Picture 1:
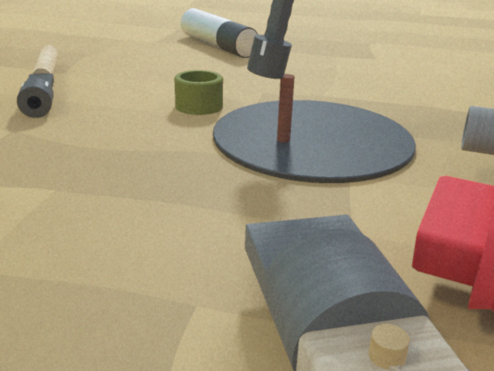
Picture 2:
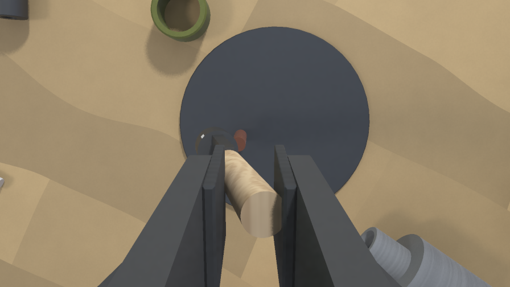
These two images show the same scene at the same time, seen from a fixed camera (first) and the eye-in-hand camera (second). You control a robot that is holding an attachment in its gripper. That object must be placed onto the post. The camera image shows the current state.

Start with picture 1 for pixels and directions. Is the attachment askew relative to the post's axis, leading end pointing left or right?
Left
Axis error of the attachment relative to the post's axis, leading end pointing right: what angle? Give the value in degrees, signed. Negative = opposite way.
-11
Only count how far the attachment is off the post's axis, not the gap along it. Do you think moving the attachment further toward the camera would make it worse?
Yes
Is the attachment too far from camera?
No
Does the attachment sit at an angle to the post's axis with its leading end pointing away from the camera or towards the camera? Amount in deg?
3° towards
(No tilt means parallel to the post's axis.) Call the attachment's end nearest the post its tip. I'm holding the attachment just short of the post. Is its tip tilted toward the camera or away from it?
Toward the camera.
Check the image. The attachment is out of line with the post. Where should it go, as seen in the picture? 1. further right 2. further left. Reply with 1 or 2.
1
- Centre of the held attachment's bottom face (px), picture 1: (265,73)
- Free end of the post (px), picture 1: (287,75)
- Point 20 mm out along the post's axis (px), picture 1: (291,21)
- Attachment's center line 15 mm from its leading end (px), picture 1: (275,32)
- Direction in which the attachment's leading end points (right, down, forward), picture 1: [-0.23, 0.88, 0.41]
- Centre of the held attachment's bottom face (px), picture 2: (214,145)
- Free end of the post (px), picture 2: (238,144)
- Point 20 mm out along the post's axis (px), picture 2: (236,153)
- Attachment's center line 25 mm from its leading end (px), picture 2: (222,157)
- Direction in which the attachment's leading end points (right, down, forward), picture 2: [-0.19, -0.14, 0.97]
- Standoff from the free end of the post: 1.5 mm
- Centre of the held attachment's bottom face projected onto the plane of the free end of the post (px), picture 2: (214,144)
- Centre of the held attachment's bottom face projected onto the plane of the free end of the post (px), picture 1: (265,77)
